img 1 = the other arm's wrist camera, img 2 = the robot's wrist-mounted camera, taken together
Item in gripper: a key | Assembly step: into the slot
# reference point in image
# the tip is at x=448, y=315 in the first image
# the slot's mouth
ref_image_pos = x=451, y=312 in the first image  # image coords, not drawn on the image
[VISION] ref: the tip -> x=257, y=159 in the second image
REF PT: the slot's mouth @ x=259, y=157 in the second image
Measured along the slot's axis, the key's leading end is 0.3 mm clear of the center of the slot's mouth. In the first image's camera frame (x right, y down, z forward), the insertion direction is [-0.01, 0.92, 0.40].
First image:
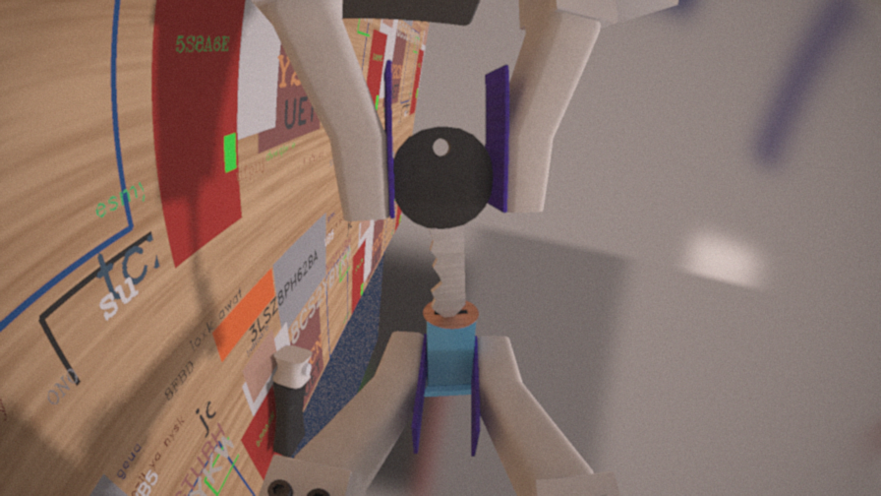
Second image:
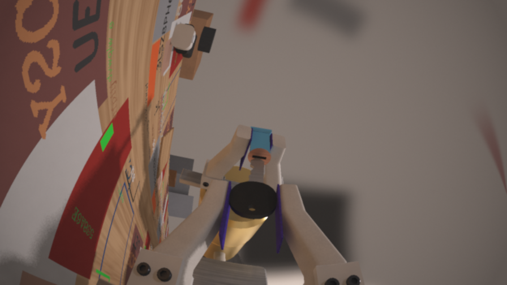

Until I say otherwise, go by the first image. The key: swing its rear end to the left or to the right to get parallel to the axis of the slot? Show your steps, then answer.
Tip at x=448, y=315
30 mm back along its center line: x=443, y=199
If it were straight, that would be at x=451, y=202
The difference has a component of 8.2 px to the left
At about 4.37 px/mm, that's 8.2 / 4.37 = 1.9 mm
Its rear end leans asin(1.9 / 30) = 4° that way, so its tip points to the right
=> right
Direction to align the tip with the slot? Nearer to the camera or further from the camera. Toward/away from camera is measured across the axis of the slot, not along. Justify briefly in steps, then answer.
The first image: tip at x=448, y=315, slot at x=451, y=312
The second image: tip at x=257, y=159, slot at x=259, y=157
Let g be the gap along the axis, d the offset away from the first image's camera, and s the offset to the right in the first image
s ≈ -0.6 mm
In the first image it looks -0.7 mm out along the axis: 0.83 g + 0.56 d = -0.7
In the second image it looks 1.4 mm out along the axis: 0.65 g - 0.73 d + 0.2 s = 1.4
Solving: g = 0.4 mm, d = -1.8 mm
=> further
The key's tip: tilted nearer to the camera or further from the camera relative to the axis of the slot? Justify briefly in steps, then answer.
Tip at x=448, y=315
30 mm back along its center line: x=443, y=199
If it were straight, that would be at x=451, y=202
The difference has a component of 3.9 px further from the camera
At about 1.19 px/mm, that's 3.9 / 1.19 = 3.3 mm
Its rear end leans asin(3.3 / 30) = 6° that way, so its tip points nearer to the camera
=> nearer
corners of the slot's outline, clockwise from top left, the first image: x=433, y=310, x=467, y=309, x=468, y=314, x=434, y=315
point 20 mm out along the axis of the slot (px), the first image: x=453, y=242
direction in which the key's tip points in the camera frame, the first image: [0.05, 0.95, 0.29]
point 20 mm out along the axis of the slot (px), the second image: x=258, y=180
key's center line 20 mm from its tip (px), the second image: x=255, y=179
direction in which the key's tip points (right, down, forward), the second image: [0.08, -0.49, 0.87]
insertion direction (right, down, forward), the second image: [0.05, -0.59, 0.81]
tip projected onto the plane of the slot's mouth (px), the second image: x=257, y=159
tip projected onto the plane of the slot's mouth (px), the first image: x=448, y=316
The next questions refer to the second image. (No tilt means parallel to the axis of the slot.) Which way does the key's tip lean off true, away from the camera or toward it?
Away
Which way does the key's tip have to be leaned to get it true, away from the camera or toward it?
Toward
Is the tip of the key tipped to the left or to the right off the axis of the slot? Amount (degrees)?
right, 2°
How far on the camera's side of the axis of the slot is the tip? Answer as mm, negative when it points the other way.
-1.5
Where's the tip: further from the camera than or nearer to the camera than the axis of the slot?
further
